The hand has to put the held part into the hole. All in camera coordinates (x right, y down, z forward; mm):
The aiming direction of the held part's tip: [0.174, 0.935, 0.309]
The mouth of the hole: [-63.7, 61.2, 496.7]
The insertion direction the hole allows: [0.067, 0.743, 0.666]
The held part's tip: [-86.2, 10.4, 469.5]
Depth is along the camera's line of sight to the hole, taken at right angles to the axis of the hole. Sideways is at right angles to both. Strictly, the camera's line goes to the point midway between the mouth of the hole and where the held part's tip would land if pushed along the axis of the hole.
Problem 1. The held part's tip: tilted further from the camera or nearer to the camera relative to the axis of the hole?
nearer

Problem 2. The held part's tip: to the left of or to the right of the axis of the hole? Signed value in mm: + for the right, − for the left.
-14.1

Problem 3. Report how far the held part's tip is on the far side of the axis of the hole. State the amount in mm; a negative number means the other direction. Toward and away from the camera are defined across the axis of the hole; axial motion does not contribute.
+18.3
